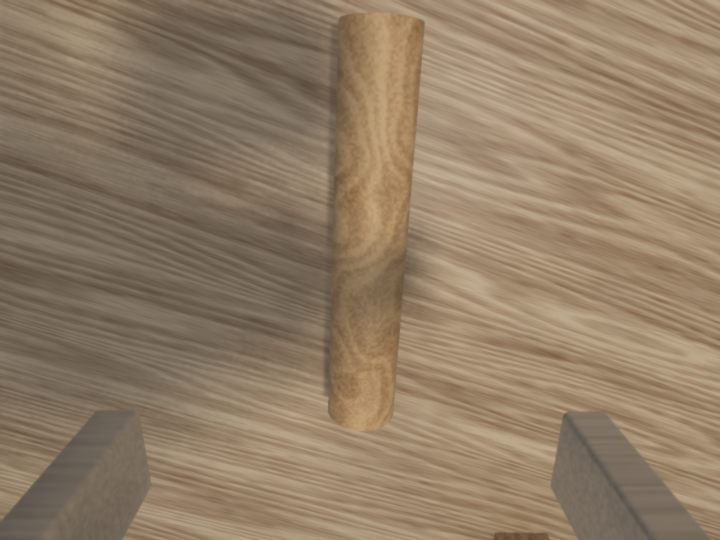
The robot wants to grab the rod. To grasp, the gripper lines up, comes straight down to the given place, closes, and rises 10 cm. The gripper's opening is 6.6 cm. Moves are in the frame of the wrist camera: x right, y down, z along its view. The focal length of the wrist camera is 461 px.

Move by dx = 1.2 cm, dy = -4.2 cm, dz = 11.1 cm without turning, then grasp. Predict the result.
It's held firmly, and lifts cleanly.

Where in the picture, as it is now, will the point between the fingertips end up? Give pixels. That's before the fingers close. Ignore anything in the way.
[387, 237]

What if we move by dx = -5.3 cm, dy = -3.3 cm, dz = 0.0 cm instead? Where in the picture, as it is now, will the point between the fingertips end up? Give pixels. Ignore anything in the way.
[32, 240]

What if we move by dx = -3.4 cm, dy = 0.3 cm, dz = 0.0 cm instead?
[144, 459]

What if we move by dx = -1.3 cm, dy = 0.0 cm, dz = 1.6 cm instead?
[290, 414]

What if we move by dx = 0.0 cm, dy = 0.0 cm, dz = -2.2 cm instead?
[349, 516]
